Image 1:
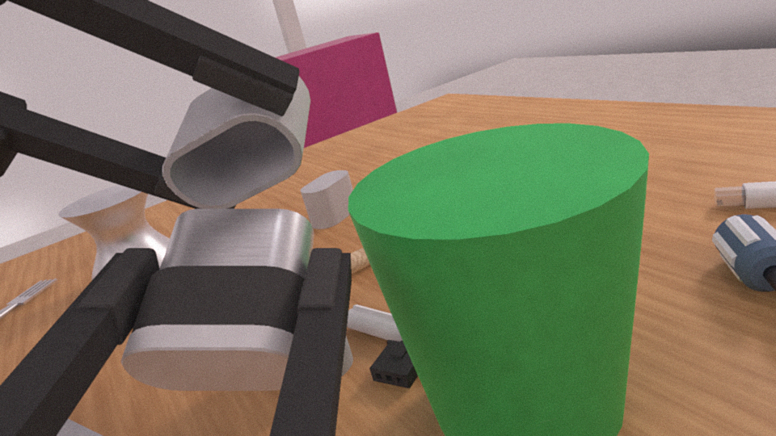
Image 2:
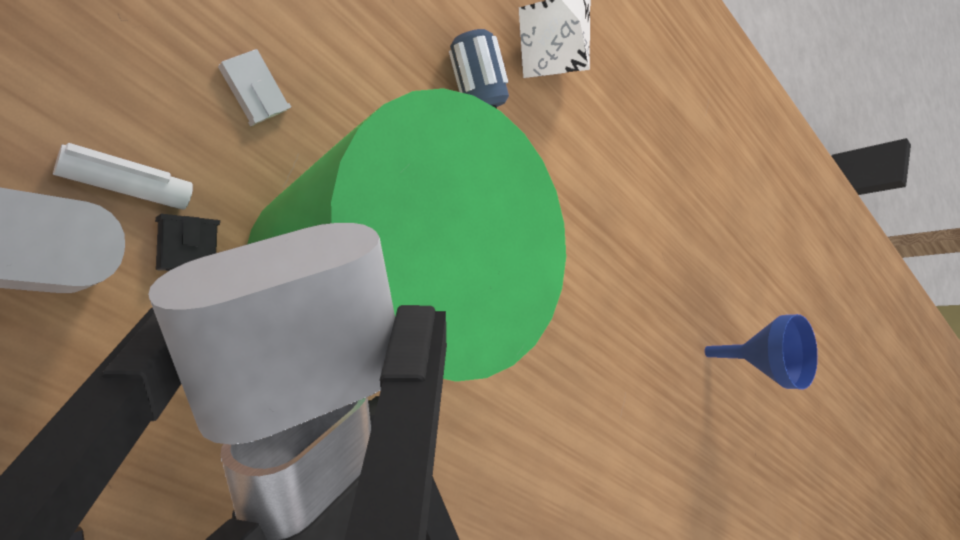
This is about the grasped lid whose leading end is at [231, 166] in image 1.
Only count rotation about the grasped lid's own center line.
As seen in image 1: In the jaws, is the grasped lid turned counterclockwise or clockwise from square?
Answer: clockwise

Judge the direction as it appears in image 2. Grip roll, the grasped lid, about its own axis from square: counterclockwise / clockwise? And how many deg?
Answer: 30.0° counterclockwise

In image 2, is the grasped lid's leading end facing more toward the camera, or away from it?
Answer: away

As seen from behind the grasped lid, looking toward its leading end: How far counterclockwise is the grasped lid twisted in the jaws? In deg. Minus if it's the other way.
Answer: 30.0

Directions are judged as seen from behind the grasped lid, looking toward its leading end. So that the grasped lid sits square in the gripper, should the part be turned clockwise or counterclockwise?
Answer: clockwise
